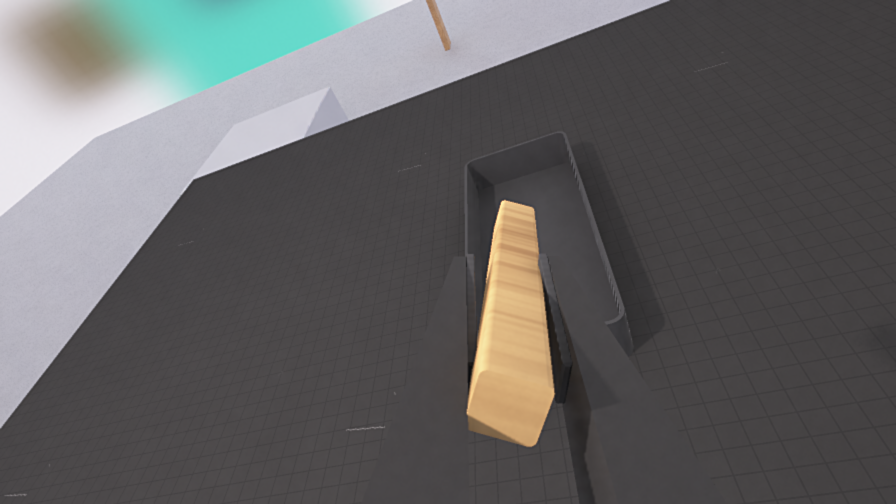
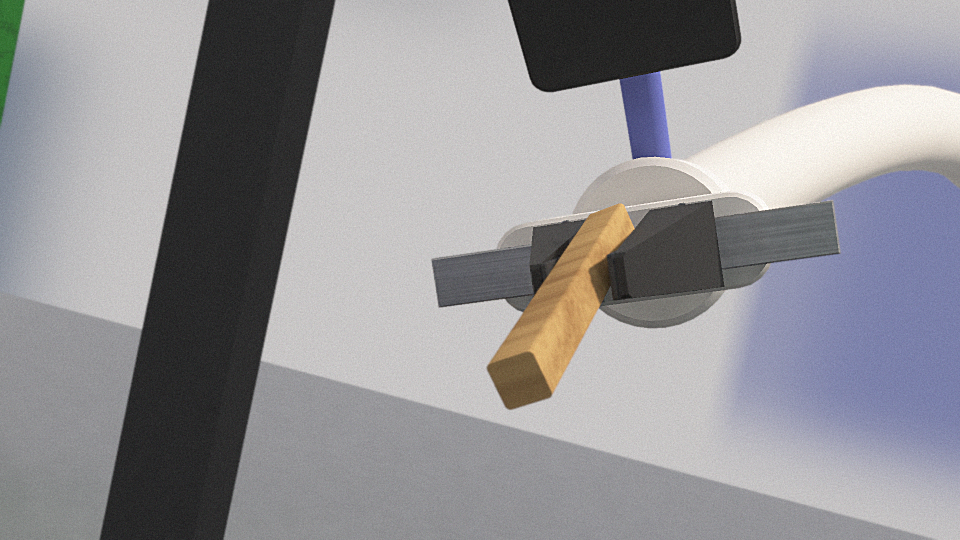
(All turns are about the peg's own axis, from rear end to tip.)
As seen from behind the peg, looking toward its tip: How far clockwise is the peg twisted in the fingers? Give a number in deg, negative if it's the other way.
+14

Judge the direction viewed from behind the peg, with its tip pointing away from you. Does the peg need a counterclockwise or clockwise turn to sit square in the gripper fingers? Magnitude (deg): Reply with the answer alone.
counterclockwise, 14°

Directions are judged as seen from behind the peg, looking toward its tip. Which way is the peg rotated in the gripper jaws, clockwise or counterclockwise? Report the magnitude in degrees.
clockwise, 14°

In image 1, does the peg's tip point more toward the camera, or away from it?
away
